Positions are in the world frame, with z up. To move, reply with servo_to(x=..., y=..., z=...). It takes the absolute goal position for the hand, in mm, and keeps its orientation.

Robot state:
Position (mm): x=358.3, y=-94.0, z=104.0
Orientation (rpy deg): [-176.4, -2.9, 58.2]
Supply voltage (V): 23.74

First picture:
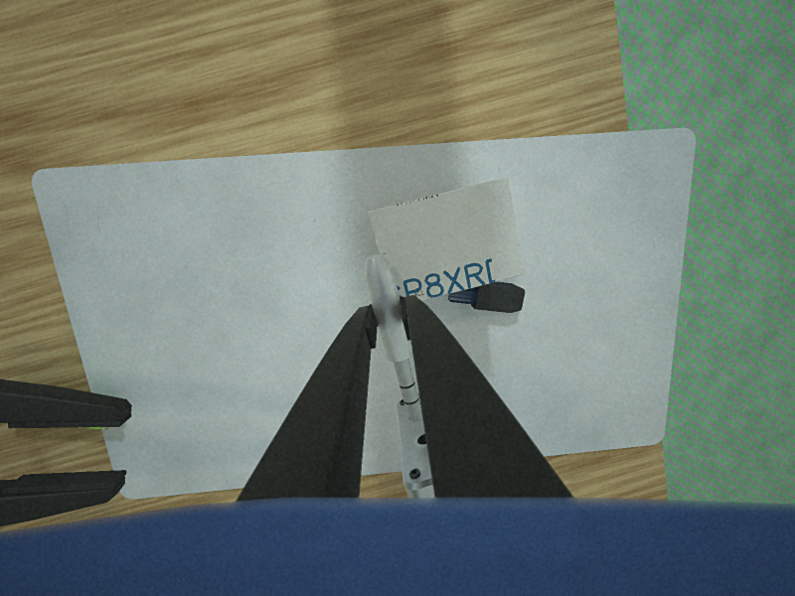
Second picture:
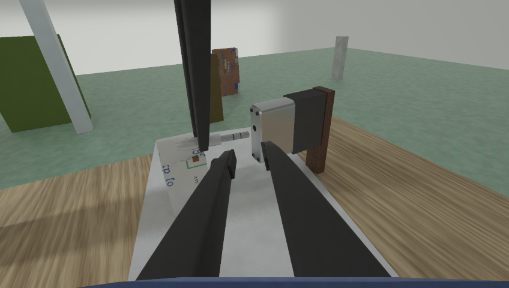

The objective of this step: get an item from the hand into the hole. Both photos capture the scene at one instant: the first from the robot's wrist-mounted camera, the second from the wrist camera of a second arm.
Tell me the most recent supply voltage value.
23.74 V
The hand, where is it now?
x=358.3, y=-94.0, z=104.0
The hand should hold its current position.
servo_to(x=358.3, y=-94.0, z=104.0)
